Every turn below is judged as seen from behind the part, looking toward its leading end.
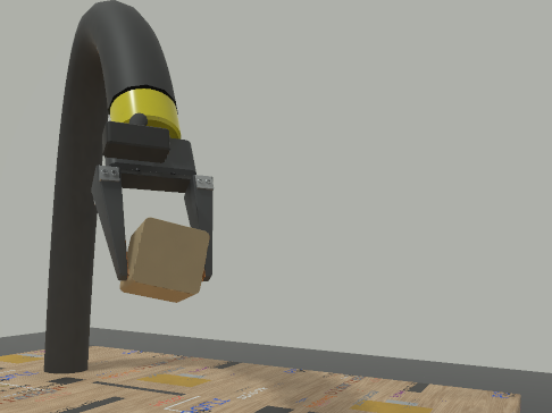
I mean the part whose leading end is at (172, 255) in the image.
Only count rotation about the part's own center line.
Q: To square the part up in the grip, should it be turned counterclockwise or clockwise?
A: Clockwise
